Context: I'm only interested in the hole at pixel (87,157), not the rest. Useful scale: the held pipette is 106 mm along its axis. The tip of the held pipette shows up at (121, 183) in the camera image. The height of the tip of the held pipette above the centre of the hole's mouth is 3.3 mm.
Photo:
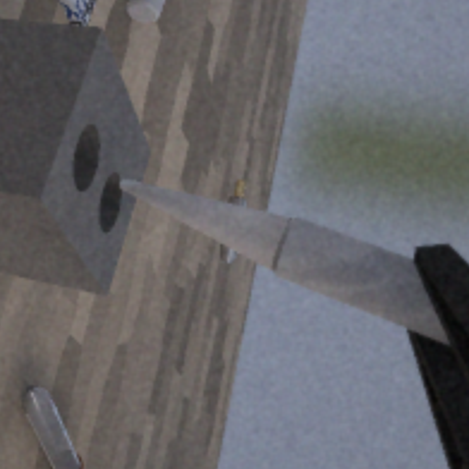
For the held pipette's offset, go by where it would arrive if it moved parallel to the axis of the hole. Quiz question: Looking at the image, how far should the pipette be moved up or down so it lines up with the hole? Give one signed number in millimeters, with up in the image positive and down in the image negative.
+4 mm
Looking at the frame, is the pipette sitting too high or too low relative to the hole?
Too low
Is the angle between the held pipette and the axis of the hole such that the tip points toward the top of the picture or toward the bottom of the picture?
Up
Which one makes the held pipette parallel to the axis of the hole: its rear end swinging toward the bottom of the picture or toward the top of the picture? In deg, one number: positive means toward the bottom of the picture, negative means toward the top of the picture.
-11
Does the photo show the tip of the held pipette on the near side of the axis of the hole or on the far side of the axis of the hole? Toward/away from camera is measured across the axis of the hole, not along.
Far side
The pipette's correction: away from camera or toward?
Toward the camera.
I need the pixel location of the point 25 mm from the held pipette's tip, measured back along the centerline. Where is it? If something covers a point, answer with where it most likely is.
(240, 228)
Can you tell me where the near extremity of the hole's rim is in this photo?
(74, 155)
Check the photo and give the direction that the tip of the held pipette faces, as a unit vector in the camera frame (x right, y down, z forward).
[-0.88, -0.32, 0.36]
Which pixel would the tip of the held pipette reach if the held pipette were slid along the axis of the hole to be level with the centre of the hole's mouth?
(106, 180)
